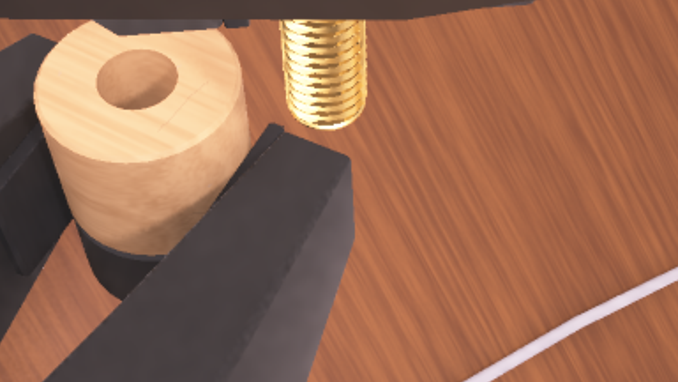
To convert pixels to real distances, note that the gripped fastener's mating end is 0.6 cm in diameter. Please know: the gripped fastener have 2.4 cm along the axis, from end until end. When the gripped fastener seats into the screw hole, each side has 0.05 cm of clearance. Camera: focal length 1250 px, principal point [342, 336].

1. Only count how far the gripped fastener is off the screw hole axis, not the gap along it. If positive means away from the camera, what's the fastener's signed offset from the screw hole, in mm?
-14.9 mm
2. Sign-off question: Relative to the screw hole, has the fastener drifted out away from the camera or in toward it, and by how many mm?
In toward the camera, 14.9 mm
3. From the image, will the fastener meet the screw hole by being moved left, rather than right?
Yes
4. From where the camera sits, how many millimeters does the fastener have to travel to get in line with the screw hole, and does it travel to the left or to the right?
14.7 mm, to the left
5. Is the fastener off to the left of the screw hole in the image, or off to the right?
It's off to the right.
